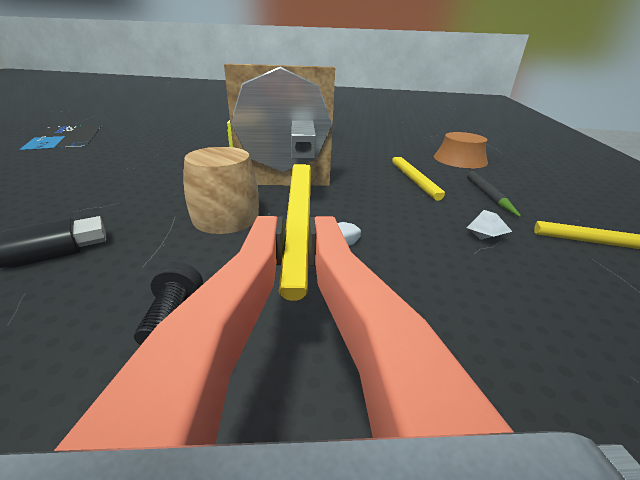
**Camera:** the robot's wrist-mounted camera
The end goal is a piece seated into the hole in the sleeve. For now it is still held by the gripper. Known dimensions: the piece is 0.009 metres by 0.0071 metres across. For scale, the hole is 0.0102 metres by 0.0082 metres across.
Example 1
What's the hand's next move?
Tilt the piece's tail end 3° to the right and 8° toward the viewer, pivoting on its tip. Move the piece 1.5 mm to the right and 2.5 mm away from the viewer. Then push it straight in.

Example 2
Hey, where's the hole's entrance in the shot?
(303, 147)

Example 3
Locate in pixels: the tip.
(301, 168)

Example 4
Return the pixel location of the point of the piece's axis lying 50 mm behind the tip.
(297, 233)

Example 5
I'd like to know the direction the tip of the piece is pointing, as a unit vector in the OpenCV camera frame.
[-0.01, -0.65, 0.76]

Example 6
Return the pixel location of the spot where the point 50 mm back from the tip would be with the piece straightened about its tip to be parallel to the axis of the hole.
(303, 217)

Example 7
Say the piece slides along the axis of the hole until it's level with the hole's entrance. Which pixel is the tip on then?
(300, 142)
